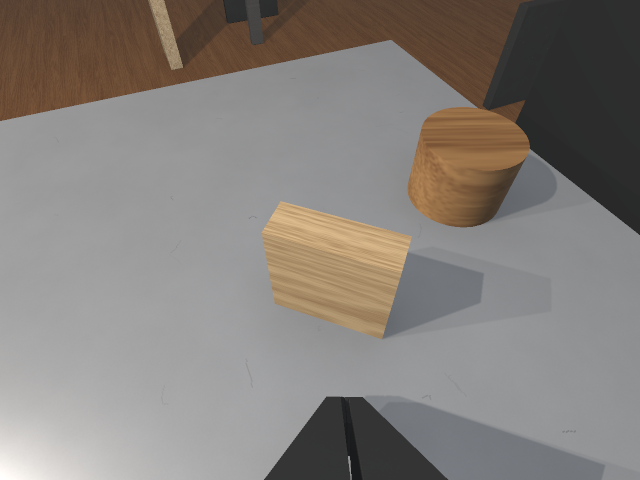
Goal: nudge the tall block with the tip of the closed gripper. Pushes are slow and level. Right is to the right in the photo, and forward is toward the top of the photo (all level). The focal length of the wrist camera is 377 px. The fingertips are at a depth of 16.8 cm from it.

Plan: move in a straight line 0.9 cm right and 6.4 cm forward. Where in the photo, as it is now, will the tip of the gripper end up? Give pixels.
(354, 288)

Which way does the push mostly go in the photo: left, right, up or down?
up

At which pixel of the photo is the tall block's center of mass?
(334, 274)

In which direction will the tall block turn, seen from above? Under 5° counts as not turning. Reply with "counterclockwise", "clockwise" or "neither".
counterclockwise

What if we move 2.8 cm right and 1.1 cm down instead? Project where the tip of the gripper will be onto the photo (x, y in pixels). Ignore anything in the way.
(402, 418)
